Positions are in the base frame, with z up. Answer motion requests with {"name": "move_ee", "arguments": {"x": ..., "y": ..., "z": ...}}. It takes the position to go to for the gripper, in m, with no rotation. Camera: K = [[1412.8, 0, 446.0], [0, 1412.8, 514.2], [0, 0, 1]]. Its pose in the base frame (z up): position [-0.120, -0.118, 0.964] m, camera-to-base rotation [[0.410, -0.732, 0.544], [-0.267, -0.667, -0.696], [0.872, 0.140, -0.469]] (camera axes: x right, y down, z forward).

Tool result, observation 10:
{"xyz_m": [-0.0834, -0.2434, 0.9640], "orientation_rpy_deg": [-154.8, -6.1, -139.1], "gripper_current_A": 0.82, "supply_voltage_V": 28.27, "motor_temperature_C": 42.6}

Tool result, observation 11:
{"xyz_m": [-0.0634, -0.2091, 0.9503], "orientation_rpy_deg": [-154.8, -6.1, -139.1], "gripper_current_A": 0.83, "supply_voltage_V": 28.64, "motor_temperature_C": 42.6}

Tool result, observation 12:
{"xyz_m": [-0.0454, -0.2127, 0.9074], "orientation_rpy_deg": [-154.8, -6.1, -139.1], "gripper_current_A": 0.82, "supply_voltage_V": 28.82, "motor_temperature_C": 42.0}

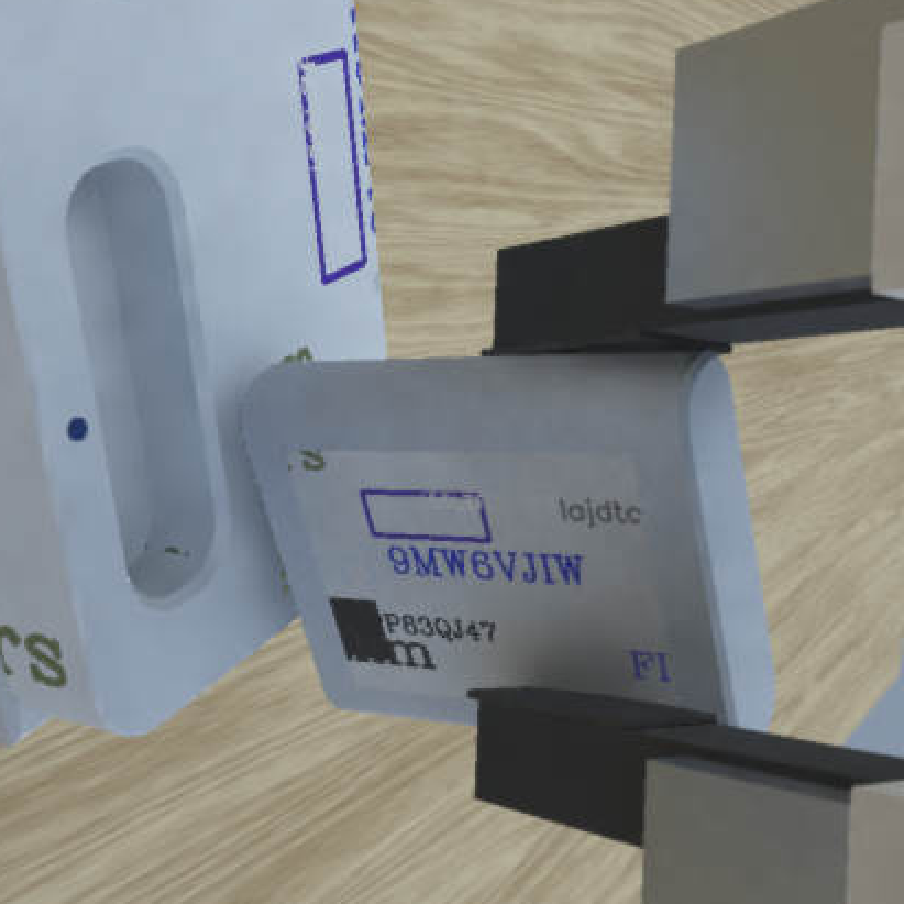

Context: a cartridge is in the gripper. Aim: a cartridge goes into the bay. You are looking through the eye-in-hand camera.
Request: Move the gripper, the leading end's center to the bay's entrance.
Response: {"name": "move_ee", "arguments": {"x": -0.0511, "y": -0.1860, "z": 0.9046}}
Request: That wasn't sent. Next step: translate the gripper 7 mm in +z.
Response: {"name": "move_ee", "arguments": {"x": -0.0454, "y": -0.2127, "z": 0.9144}}
